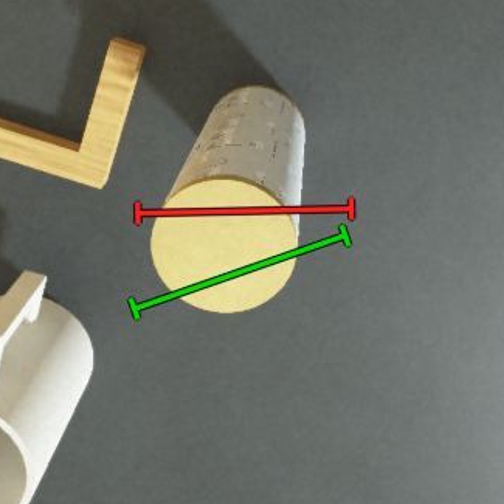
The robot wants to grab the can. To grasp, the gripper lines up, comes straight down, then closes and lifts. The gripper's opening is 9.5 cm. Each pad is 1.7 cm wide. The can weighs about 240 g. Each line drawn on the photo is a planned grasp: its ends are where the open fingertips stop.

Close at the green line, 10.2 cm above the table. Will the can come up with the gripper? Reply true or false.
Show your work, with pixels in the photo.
Open fingertips: [134, 308] and [345, 235]
Way in: clear.
The fingers overlap it by 3.2 cm from their tips.
They meet a corner or a slope.
That's too steep for friction to hold.
Answer: false
